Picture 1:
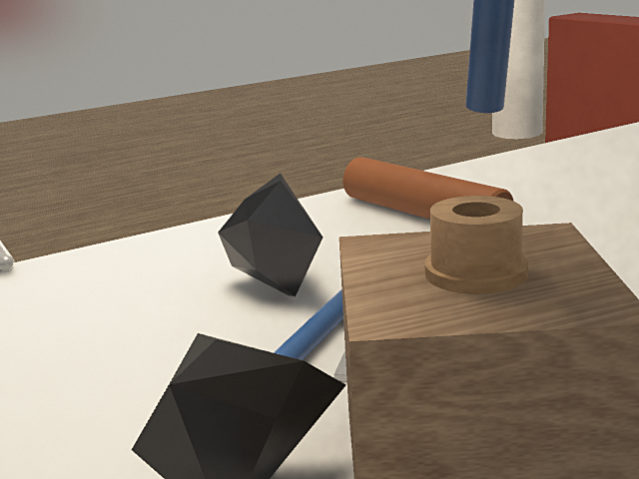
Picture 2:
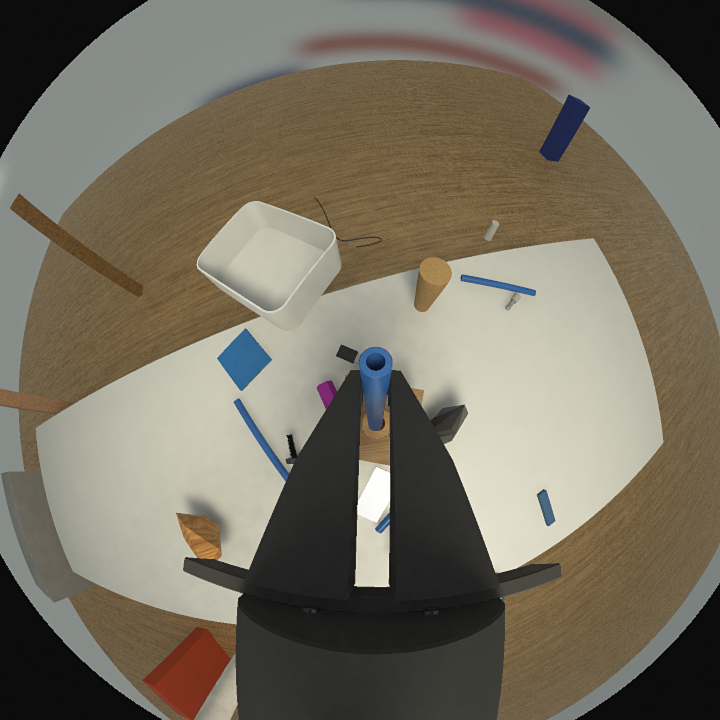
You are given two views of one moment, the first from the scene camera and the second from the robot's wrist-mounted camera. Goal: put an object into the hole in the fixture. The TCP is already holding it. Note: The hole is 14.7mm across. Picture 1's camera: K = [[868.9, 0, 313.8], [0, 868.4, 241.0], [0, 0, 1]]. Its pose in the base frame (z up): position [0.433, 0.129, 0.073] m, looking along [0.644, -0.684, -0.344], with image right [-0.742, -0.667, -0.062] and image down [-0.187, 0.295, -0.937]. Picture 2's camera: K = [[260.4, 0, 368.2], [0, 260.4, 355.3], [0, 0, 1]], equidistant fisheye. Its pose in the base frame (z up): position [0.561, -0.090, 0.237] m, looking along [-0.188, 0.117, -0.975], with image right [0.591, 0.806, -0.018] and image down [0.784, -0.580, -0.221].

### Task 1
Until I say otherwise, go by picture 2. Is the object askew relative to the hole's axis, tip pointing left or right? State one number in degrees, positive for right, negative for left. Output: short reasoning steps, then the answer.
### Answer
Tip at (375, 424)
50 mm back along its center line: (375, 412)
If it were straight, that would be at (375, 427)
The difference has a component of 0.3 px left
At about 1.56 px/mm, that's 0.3 / 1.56 = 0.2 mm
Its back end leans asin(0.2 / 50) = 0° that way
Answer: 0

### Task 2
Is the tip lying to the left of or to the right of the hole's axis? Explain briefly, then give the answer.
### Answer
Tip at (375, 424), hole at (377, 423)
Gap along the axis ≈ 32.3 mm
Pushed straight in, it lands at (374, 423)
Its miss has a component of 2.7 px left
Scale that way ≈ 1.05 px/mm
Offset = 2.7 / 1.05 = 2.6 mm
Answer: left

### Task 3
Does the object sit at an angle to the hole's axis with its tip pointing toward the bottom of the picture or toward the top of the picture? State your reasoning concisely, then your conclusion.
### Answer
Tip at (375, 424)
50 mm back along its center line: (375, 412)
If it were straight, that would be at (375, 427)
The difference has a component of 14.8 px toward the top of the picture
At about 1.54 px/mm, that's 14.8 / 1.54 = 9.6 mm
Its back end leans asin(9.6 / 50) = 11° that way, so its tip points toward the bottom of the picture
Answer: down
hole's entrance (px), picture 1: (476, 209)
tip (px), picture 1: (484, 105)
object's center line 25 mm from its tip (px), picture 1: (492, 23)
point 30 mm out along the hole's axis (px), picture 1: (476, 114)
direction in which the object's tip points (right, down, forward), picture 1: [0.02, 0.86, 0.51]
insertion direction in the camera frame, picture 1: [0.06, 0.94, 0.34]
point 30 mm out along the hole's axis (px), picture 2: (378, 424)
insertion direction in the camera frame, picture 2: [0.02, 0.22, 0.98]
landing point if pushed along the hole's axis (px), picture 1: (484, 208)

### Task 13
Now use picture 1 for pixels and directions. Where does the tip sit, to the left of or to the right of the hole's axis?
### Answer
right

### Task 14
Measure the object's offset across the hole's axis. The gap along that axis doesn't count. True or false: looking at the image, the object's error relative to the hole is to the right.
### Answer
True
